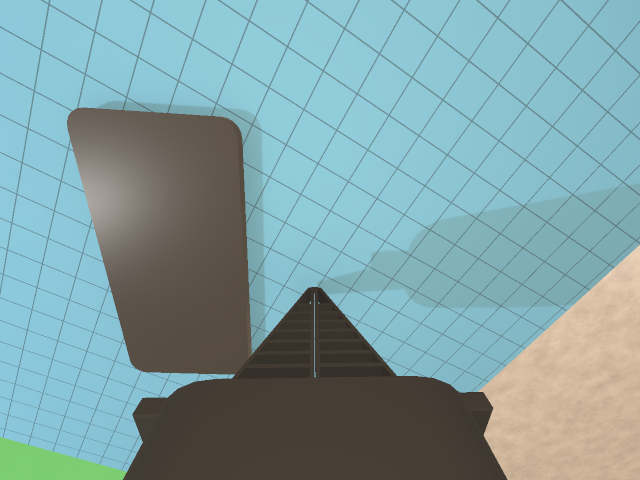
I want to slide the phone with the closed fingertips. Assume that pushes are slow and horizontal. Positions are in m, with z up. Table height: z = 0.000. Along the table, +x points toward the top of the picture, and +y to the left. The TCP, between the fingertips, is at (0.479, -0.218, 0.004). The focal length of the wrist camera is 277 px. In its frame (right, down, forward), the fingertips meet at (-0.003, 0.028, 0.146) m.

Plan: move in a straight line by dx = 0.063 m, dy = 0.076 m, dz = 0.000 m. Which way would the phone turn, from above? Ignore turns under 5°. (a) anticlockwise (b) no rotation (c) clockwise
a

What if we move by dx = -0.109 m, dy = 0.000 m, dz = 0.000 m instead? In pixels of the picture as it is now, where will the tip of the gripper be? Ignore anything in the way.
(315, 429)
